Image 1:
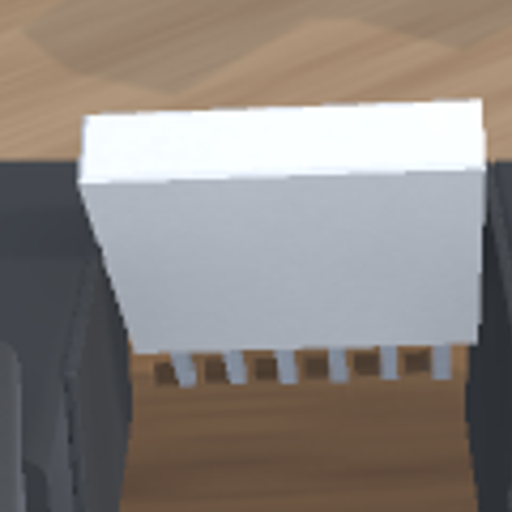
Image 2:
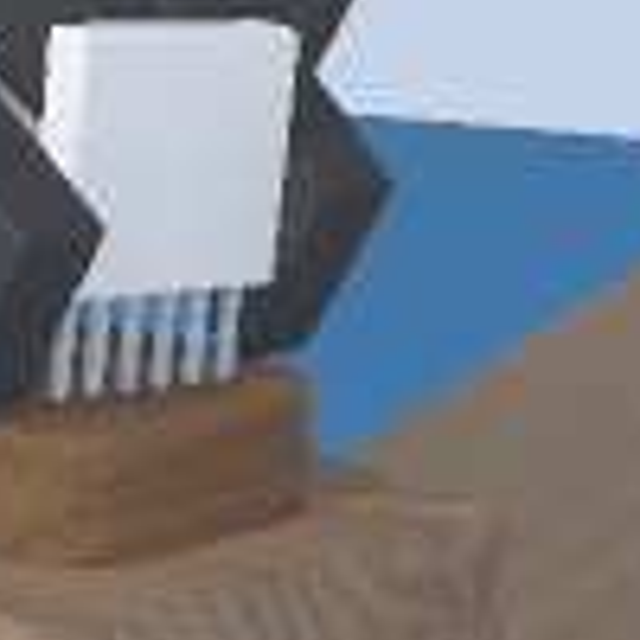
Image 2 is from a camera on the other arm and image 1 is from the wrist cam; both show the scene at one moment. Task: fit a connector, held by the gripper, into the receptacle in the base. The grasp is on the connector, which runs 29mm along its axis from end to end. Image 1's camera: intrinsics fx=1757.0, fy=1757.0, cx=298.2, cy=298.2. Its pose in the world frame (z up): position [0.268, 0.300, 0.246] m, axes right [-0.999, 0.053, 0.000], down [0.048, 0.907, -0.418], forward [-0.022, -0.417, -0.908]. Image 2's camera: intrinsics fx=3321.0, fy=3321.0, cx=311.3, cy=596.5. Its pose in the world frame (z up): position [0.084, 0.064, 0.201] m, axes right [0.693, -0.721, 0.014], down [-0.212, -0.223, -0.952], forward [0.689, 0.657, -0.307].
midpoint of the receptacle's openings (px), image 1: (291, 366)
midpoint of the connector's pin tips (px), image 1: (313, 375)
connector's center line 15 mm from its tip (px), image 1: (298, 268)
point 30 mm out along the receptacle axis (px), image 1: (288, 154)
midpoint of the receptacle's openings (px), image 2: (165, 396)
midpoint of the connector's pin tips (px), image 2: (142, 386)
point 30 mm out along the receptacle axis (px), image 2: (165, 26)
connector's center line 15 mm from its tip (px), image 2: (160, 205)
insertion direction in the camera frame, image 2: [-0.01, 0.95, 0.31]
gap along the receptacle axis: 1 mm
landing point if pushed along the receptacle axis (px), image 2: (142, 396)
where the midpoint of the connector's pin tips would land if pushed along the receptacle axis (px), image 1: (313, 380)
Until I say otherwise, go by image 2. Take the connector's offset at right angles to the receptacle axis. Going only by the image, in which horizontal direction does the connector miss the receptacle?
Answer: Leftward
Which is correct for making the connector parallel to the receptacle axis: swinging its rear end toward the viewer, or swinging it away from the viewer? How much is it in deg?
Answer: 0°
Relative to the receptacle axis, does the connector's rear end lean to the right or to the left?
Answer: right
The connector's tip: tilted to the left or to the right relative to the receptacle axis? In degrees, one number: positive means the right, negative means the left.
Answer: -6
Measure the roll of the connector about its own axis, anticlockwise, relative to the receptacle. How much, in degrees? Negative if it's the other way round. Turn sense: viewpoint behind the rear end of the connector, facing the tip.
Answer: -3
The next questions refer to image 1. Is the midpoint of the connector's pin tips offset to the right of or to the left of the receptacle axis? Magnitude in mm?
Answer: 2 mm right
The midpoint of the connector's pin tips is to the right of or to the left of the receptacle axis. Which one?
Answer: right
